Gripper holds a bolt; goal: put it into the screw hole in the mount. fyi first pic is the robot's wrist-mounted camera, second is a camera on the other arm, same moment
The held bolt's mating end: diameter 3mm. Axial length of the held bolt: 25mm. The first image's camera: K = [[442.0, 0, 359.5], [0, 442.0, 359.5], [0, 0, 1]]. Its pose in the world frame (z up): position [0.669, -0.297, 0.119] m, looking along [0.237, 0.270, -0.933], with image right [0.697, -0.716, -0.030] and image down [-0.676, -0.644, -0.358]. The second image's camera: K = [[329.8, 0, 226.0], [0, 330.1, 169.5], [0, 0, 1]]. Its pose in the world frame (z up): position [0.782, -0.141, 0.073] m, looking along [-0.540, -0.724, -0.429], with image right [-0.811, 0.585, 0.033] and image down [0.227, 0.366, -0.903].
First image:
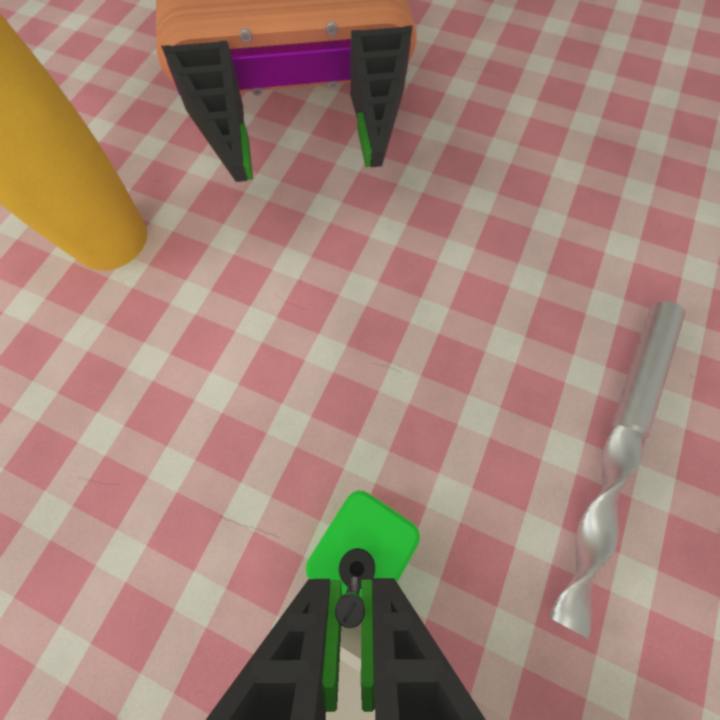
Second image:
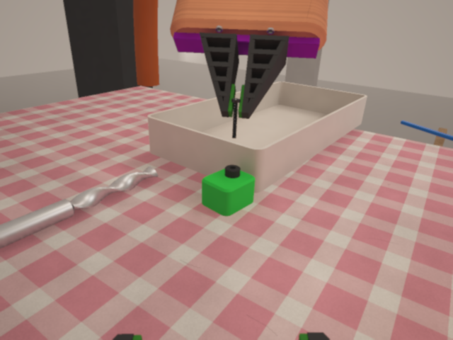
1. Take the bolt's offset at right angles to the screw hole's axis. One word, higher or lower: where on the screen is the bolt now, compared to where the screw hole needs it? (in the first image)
lower
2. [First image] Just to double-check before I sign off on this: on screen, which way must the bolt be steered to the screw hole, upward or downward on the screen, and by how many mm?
Upward, 1.5 mm
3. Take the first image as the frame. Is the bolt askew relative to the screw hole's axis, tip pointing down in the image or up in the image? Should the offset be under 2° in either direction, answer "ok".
up
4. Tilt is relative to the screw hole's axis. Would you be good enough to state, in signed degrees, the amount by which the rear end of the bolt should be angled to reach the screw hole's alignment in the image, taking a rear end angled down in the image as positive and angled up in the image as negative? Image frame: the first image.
-5.0°
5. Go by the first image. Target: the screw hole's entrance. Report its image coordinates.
[356, 569]
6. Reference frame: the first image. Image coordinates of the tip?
[354, 583]
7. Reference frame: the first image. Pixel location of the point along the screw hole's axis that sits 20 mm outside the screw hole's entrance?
[353, 575]
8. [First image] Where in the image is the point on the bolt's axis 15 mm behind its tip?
[352, 598]
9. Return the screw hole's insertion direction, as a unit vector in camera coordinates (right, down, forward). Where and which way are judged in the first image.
[0.03, 0.36, 0.93]
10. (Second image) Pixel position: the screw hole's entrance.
[232, 167]
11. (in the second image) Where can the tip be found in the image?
[234, 138]
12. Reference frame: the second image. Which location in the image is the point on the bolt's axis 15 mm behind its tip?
[235, 115]
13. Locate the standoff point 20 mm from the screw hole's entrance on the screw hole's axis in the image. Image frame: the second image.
[233, 139]
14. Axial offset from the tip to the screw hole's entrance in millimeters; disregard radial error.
20.8 mm
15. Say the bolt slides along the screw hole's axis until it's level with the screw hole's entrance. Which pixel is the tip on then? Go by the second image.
[232, 166]
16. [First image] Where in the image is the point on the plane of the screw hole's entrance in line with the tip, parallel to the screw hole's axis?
[357, 575]
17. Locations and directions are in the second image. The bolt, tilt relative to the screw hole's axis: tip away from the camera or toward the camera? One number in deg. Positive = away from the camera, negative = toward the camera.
-5.0
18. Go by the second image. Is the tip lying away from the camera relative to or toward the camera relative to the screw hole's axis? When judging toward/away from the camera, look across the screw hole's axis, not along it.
away
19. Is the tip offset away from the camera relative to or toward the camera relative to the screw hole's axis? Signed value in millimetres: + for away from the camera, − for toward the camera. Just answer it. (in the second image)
1.6
